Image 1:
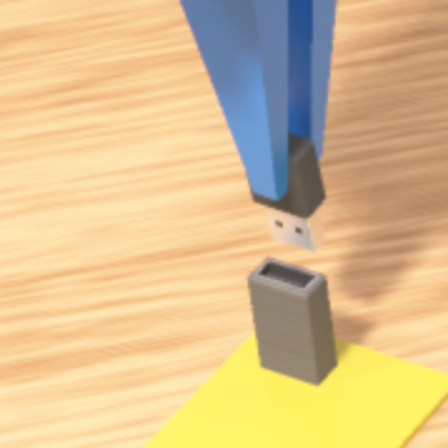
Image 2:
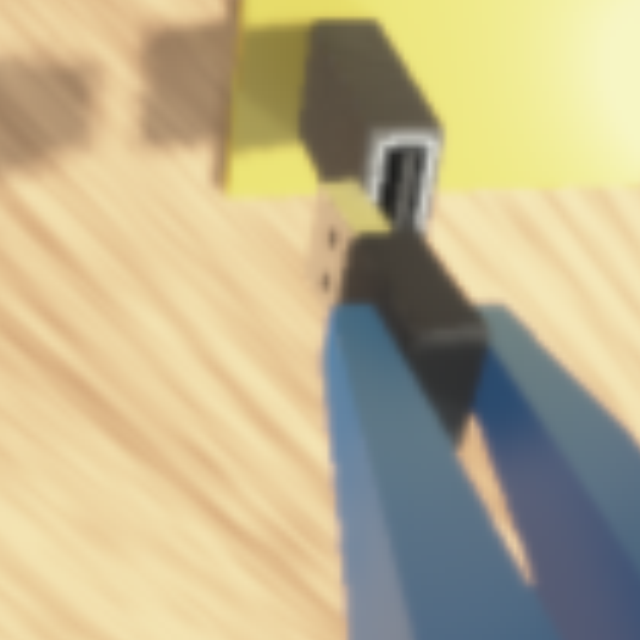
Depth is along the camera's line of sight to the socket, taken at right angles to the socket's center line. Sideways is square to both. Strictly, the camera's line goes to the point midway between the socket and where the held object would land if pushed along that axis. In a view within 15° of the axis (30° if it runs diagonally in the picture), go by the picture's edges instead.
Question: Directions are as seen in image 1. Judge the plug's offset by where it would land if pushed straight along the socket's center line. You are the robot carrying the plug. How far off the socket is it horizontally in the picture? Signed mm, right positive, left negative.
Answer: +4 mm
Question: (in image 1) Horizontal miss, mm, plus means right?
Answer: 4 mm
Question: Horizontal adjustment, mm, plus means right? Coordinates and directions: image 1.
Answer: -4 mm
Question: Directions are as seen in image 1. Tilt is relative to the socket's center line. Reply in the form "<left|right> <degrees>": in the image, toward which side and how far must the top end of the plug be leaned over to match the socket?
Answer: right 4
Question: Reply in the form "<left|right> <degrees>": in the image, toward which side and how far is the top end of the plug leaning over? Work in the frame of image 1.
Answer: left 4
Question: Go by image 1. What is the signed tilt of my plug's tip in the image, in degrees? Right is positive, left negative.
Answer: 4°
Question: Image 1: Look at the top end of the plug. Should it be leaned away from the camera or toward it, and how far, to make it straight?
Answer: Away from the camera, 6 degrees
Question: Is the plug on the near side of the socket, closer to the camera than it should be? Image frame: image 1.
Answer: No
